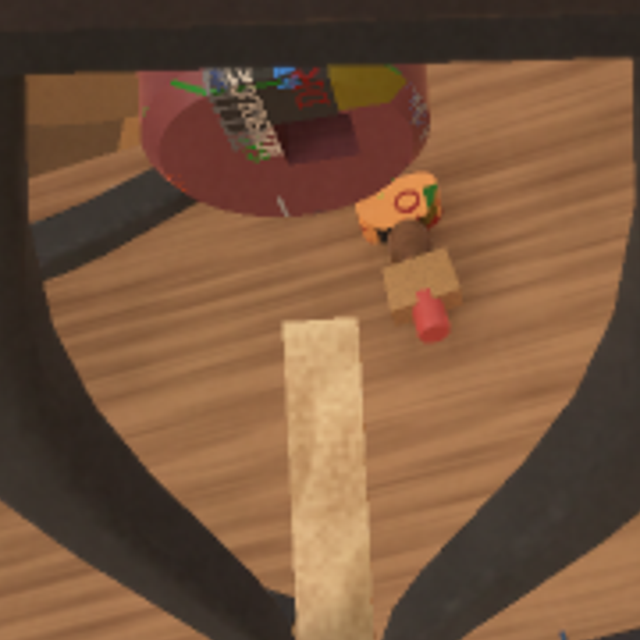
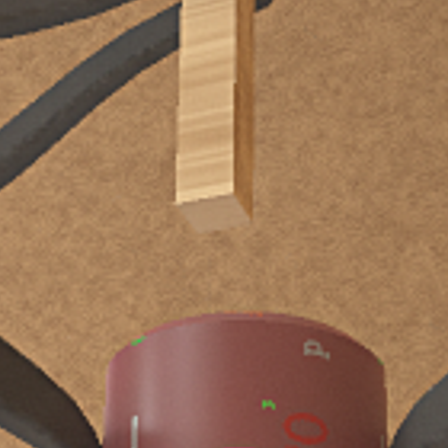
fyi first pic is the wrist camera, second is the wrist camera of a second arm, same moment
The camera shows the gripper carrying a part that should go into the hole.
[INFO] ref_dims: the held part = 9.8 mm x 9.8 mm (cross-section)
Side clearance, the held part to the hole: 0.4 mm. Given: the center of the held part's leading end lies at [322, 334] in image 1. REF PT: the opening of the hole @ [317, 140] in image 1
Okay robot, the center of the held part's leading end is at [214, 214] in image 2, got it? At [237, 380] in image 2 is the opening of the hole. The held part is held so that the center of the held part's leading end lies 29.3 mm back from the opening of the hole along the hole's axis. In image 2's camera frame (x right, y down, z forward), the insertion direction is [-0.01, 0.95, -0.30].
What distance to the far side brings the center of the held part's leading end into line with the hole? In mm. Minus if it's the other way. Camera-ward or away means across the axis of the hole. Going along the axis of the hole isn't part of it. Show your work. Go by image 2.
Image 2: leading end at [214, 214], hole at [237, 380]
Image 1: leading end at [322, 334], hole at [317, 140]
Let g be the gap along the axis, d the offset away from image 2's camera, and s the offset to the right in image 2
s ≈ -3.9 mm
In image 2 it looks 26.8 mm out along the axis: 0.92 g - 0.39 d - 0.01 s = 26.8
In image 1 it looks -0.8 mm across the axis (right is positive): 0.92 d + 0.38 s = -0.8
Solving: g = 29.4 mm, d = 0.7 mm
Final answer: -0.7

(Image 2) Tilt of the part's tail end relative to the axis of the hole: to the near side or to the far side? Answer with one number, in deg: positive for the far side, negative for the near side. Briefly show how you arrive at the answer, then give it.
Leading end at [214, 214]
30 mm back along its center line: [217, 58]
If it were straight, that would be at [217, 59]
The difference has a component of 0.5 px to the near side
At about 3.97 px/mm, that's 0.5 / 3.97 = 0.1 mm
Its tail end leans asin(0.1 / 30) = 0° that way
Final answer: 0

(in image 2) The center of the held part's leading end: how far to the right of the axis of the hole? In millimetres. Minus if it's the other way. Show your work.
Leading end at [214, 214], hole at [237, 380]
Gap along the axis ≈ 29.3 mm
Pushed straight in, it lands at [211, 381]
Its miss has a component of 25.8 px left
Scale that way ≈ 6.53 px/mm
Offset = 25.8 / 6.53 = 4.0 mm
Final answer: -4.0
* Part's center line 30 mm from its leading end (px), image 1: [333, 555]
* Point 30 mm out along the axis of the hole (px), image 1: [328, 350]
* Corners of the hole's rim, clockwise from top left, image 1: [271, 125], [349, 112], [361, 154], [288, 165]
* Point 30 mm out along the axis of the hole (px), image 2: [239, 208]
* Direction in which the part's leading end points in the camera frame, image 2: [-0.01, 0.95, -0.30]
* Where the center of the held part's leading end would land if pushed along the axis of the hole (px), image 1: [311, 124]
